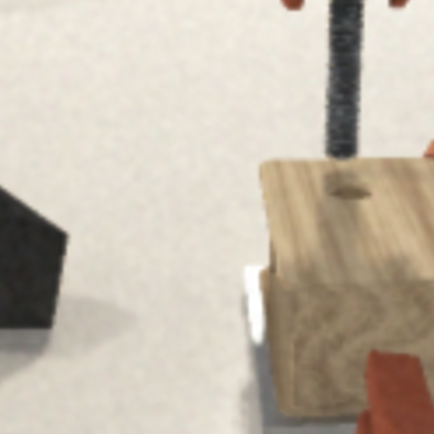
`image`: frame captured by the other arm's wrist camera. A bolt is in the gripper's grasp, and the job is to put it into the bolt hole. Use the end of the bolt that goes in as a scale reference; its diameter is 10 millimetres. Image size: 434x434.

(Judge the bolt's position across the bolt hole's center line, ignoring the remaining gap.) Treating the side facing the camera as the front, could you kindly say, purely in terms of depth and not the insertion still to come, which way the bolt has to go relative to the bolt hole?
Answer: Toward the front
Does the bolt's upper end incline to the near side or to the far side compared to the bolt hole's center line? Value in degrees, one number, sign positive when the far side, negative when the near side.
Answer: 0
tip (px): [340, 154]
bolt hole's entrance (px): [350, 189]
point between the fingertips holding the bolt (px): [347, 6]
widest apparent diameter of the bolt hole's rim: 44 px
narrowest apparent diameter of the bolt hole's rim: 17 px
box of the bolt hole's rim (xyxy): [328, 180, 372, 198]
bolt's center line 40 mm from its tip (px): [346, 10]
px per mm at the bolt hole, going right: 3.8
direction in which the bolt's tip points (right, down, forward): [-0.04, 0.93, 0.36]
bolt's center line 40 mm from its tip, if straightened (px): [346, 10]
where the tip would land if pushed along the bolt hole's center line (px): [340, 169]
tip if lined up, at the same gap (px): [351, 173]
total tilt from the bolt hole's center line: 0°
